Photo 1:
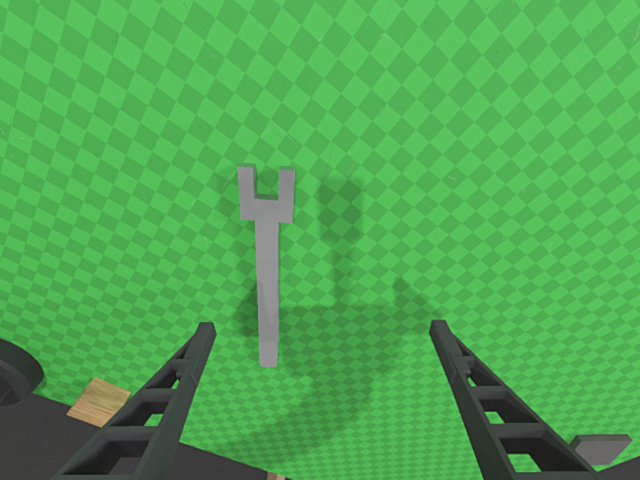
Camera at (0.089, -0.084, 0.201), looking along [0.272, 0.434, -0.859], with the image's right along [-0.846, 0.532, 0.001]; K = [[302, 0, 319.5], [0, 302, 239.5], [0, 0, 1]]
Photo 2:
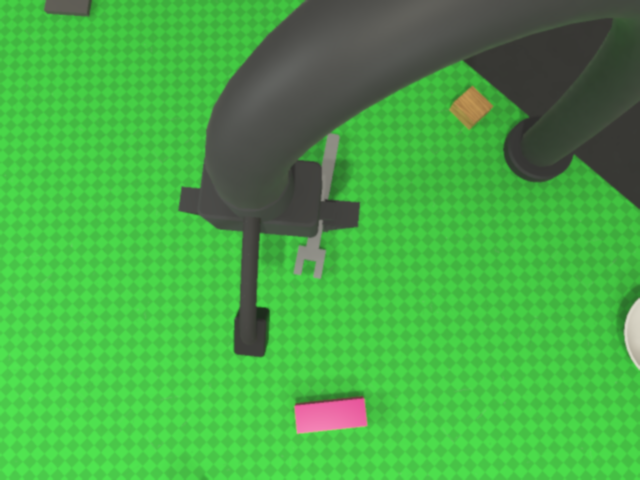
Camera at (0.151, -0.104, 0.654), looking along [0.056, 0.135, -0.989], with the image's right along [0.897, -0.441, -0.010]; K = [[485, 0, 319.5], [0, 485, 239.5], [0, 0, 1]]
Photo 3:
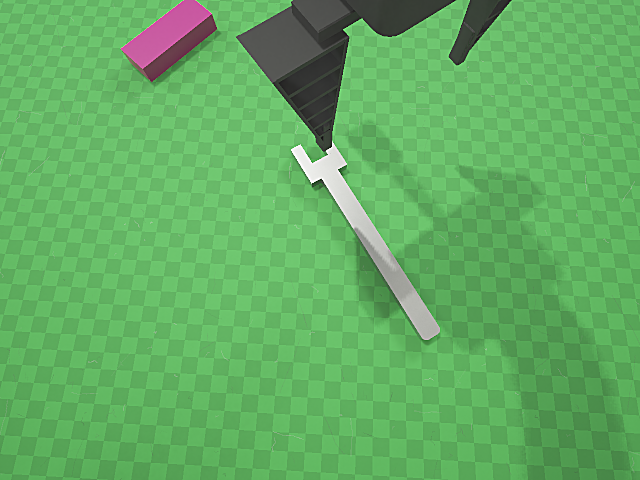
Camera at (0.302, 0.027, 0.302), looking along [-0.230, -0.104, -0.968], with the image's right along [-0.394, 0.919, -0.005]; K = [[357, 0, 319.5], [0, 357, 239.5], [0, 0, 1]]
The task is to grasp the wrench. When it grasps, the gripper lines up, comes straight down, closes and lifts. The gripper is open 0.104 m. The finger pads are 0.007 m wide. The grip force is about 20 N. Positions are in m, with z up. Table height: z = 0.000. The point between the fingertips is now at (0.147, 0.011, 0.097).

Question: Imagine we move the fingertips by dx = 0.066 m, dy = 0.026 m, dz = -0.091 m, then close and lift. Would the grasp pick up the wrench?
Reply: Yes.
